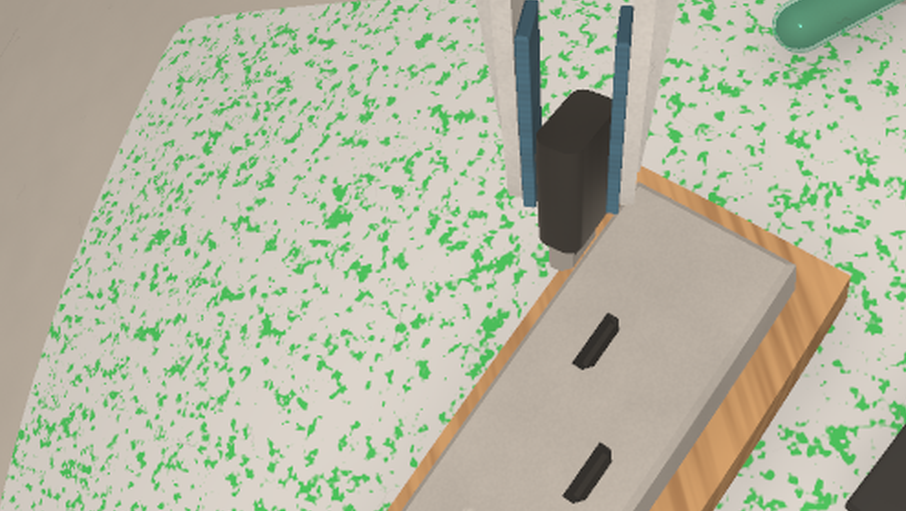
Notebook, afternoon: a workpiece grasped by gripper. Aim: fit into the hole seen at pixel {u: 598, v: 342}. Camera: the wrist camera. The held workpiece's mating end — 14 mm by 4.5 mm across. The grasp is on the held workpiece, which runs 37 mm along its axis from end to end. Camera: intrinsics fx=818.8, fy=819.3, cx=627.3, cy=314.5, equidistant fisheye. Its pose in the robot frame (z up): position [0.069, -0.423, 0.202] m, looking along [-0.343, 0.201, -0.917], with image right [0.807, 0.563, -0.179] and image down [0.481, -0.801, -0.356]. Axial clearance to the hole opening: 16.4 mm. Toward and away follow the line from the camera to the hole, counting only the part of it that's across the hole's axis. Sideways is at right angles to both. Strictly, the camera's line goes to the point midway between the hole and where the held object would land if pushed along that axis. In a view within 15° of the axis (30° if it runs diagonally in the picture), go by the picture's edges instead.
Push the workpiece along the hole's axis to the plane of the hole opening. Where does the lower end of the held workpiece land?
(591, 278)

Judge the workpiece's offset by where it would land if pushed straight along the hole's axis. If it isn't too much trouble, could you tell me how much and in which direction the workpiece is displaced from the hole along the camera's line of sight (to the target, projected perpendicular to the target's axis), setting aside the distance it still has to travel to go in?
14.7 mm away from the camera

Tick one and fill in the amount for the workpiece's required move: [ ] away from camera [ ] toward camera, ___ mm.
Toward camera, 14.7 mm

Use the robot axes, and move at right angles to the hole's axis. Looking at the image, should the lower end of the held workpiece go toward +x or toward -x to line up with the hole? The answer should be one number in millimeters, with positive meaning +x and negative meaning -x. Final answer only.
10.5

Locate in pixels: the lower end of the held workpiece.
(575, 248)

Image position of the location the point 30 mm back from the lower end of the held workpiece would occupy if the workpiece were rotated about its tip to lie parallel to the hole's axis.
(536, 177)

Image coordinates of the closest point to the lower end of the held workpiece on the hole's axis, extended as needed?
(581, 317)

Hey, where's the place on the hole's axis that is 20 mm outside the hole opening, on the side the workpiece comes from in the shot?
(577, 310)

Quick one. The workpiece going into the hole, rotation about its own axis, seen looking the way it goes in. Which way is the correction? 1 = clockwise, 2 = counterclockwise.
1

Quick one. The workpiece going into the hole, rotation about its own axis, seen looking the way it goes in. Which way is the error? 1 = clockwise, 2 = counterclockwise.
2

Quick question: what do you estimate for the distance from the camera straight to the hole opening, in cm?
18.4 cm

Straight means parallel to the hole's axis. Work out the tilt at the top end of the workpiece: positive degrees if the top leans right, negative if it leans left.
+18°

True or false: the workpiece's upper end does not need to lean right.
true

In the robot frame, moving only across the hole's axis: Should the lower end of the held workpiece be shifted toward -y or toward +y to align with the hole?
-y

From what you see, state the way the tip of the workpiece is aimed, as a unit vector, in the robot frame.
[-0.07, -0.31, -0.95]

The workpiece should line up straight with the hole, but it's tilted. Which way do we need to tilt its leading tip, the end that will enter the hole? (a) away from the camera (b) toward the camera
a

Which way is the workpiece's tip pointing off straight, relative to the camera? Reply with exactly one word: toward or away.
toward

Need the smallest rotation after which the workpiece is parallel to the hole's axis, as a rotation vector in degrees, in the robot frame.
[18, -4, 0]

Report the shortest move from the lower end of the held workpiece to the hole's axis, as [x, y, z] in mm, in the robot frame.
[10.5, -12.0, 0.0]
